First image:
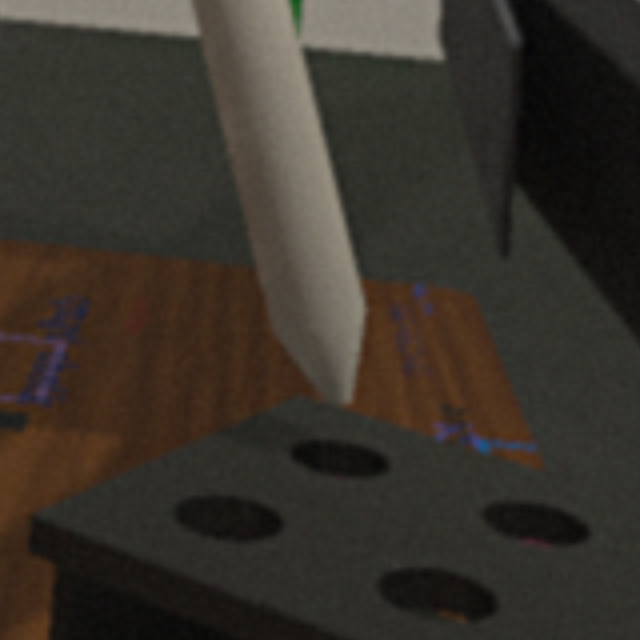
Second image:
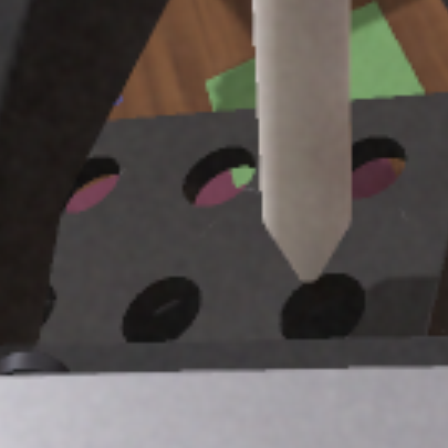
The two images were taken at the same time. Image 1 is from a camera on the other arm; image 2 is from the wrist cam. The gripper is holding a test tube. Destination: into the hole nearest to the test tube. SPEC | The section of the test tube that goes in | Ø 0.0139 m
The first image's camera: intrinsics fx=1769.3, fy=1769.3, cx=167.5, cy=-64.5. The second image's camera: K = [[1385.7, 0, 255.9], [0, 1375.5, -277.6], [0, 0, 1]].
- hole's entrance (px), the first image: [340, 458]
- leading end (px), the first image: [339, 402]
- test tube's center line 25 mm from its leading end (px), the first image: [298, 236]
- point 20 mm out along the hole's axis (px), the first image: [354, 325]
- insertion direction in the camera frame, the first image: [-0.10, 0.99, 0.08]
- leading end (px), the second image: [308, 273]
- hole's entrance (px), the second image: [322, 310]
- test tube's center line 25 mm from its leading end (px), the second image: [305, 150]
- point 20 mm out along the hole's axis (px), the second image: [275, 222]
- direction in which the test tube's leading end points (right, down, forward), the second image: [0.04, 0.91, 0.41]
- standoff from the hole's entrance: 8.3 mm
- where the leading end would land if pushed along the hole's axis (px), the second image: [327, 308]
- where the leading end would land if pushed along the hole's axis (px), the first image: [334, 457]

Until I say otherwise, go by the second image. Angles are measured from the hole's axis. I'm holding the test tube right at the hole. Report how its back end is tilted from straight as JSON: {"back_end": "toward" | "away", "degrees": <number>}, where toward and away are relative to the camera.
{"back_end": "toward", "degrees": 7}

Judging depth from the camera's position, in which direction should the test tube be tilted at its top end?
Away from the camera's position

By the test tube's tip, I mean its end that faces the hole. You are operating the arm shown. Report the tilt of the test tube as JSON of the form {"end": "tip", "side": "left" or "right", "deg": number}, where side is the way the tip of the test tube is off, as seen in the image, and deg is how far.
{"end": "tip", "side": "left", "deg": 19}

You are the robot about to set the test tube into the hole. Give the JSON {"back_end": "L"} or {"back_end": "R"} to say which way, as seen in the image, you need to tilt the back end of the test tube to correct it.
{"back_end": "L"}

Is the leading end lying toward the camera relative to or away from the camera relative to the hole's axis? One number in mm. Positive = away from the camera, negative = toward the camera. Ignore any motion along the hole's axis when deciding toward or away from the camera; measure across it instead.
-0.3

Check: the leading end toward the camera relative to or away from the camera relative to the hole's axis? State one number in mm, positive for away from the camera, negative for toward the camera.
-0.3

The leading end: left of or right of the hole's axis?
right

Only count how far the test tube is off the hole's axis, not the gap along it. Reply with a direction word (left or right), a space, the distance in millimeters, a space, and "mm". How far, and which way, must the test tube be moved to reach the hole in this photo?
left 0.9 mm

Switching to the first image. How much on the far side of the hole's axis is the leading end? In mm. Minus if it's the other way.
0.1

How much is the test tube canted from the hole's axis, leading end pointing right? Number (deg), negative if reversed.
20

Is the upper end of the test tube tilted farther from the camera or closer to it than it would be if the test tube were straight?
farther

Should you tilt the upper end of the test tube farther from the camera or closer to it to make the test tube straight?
closer
